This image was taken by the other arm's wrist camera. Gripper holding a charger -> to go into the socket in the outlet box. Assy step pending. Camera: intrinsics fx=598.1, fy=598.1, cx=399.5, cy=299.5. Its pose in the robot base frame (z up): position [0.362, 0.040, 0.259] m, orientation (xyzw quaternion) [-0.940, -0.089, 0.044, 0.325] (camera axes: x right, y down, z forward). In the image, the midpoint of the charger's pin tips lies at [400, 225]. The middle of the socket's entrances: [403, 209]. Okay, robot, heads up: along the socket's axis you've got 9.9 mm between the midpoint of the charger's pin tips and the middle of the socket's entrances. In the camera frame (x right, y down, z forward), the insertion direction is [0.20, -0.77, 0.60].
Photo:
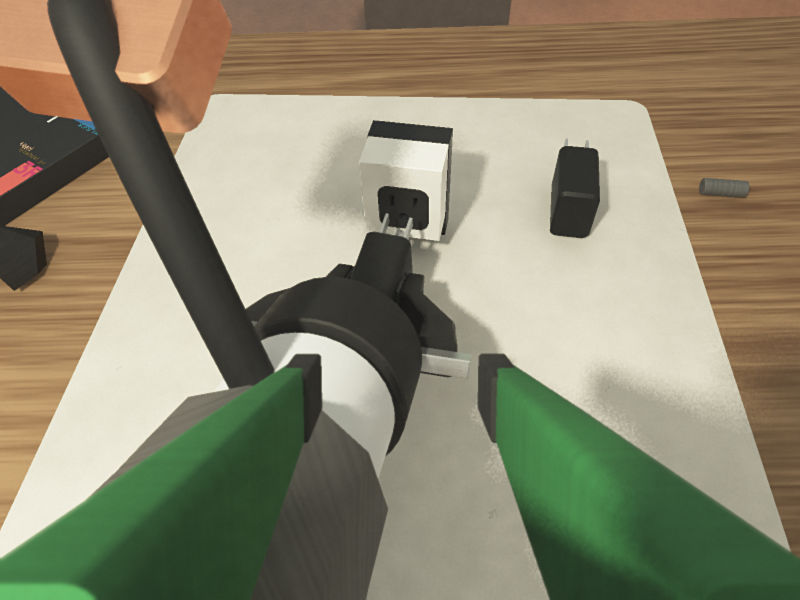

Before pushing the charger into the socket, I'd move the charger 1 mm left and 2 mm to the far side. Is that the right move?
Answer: Not yet. That move goes the wrong way. Swing the charger's tail end 2° right and 8° to the near side, pivoting on its leading end. Shift the charger 1 mm left and 2 mm to the near side. Then push it straight in.

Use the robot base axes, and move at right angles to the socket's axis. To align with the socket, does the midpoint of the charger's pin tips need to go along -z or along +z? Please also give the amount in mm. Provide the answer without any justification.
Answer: +z, 2 mm

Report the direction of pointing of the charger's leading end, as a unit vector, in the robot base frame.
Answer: [0.07, 0.99, 0.13]

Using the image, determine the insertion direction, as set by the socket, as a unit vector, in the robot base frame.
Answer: [0.00, 1.00, 0.00]

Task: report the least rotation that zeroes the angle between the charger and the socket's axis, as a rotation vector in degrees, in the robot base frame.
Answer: [-7, 0, 4]

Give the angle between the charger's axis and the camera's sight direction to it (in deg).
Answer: 54°

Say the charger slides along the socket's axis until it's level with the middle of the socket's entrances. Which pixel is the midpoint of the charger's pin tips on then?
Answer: [403, 212]

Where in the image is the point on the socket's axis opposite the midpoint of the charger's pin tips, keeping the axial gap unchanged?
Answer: [399, 222]

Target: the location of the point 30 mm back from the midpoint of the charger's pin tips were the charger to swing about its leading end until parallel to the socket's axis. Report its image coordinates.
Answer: [388, 266]
